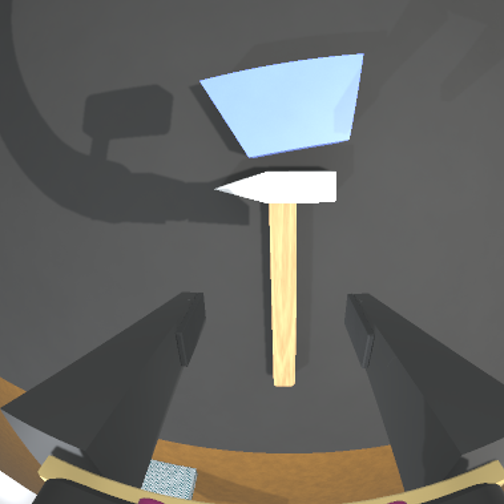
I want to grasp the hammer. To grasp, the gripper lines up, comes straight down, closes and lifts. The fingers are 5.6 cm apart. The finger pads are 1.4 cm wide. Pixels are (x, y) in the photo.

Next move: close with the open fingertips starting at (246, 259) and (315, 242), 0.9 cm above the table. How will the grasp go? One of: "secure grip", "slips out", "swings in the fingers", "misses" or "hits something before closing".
secure grip
